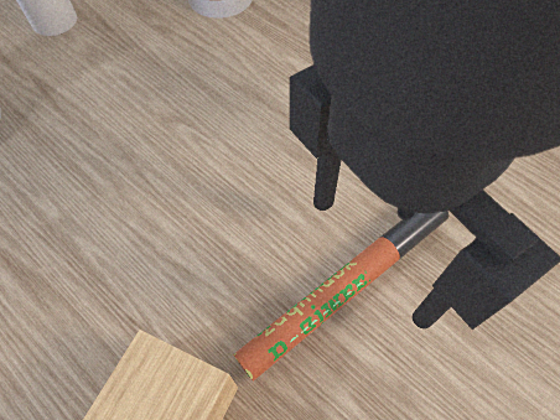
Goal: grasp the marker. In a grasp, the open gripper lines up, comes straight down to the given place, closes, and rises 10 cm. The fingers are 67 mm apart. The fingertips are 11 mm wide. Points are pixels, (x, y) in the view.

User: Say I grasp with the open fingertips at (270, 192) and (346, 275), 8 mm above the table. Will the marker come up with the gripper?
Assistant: No.
